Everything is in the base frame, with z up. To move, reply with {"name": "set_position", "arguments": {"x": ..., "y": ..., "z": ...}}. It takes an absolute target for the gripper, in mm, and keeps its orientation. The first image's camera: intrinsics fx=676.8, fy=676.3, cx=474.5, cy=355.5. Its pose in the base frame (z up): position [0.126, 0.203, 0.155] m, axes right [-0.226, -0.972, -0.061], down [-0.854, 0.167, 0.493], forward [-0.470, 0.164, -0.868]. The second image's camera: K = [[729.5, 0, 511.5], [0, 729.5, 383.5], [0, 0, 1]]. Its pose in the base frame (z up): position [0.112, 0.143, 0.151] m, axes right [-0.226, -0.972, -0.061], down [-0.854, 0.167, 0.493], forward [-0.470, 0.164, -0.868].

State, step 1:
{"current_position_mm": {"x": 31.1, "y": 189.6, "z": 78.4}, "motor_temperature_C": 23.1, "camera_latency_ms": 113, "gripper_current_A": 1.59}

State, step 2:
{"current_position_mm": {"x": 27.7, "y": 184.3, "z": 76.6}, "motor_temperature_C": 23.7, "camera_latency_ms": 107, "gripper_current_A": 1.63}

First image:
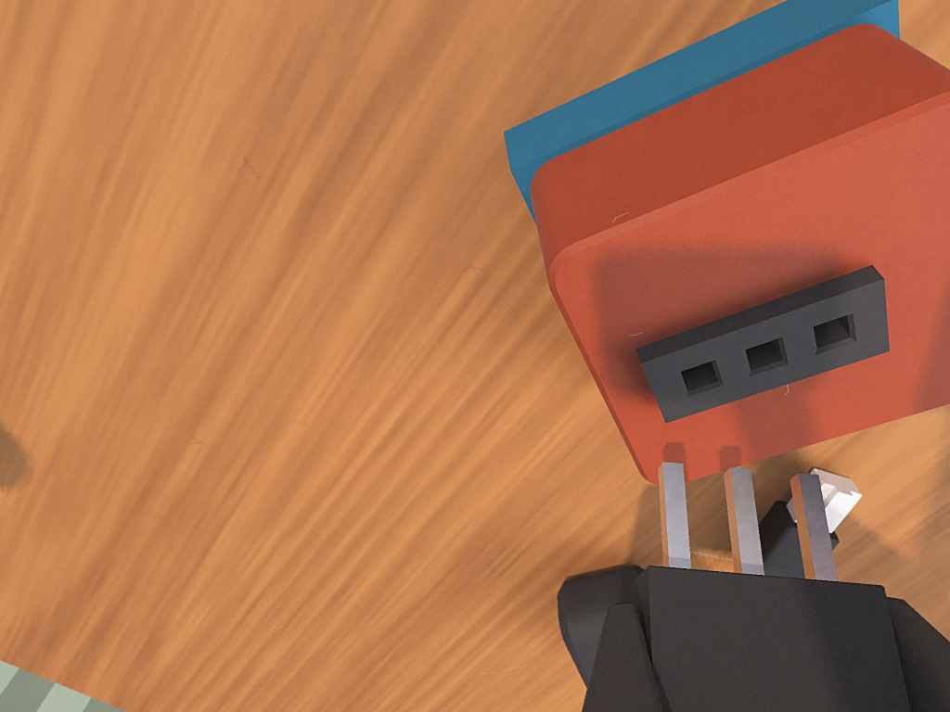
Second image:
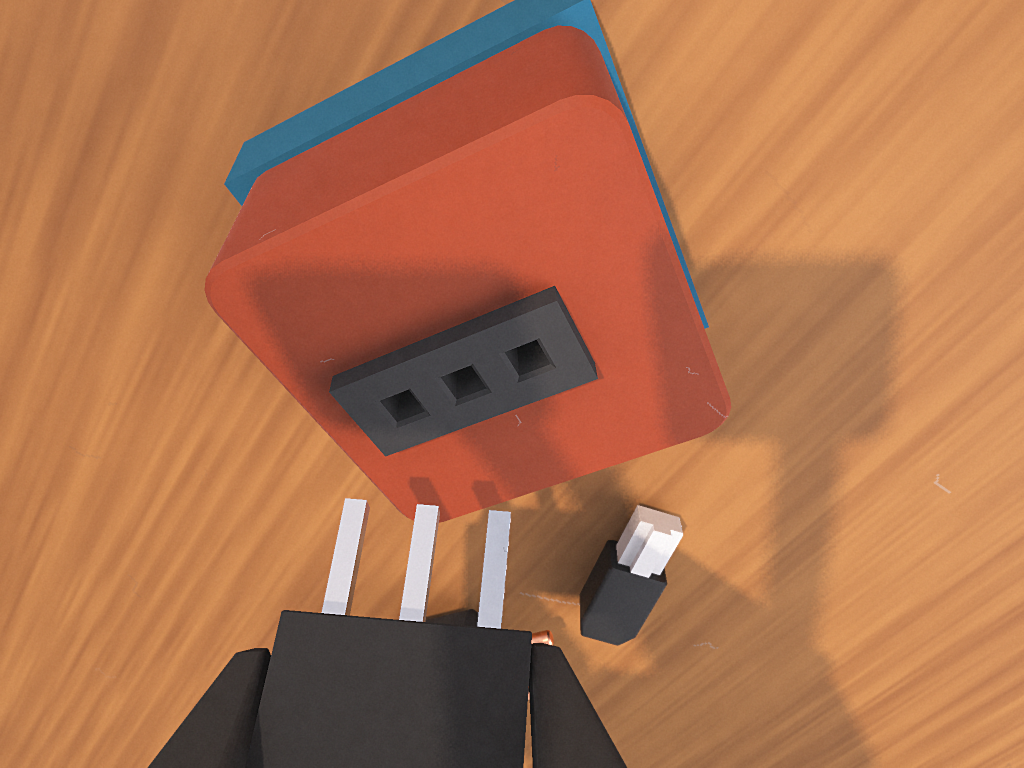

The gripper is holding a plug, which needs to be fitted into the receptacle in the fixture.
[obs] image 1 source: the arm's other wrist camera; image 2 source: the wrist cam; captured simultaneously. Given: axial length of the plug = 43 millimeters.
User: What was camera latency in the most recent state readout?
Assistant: 107 ms
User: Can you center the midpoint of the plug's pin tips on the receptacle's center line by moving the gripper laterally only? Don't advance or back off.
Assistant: {"name": "set_position", "arguments": {"x": 40.1, "y": 174.8, "z": 79.0}}
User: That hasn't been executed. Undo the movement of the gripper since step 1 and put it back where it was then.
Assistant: {"name": "set_position", "arguments": {"x": 31.1, "y": 189.6, "z": 78.4}}
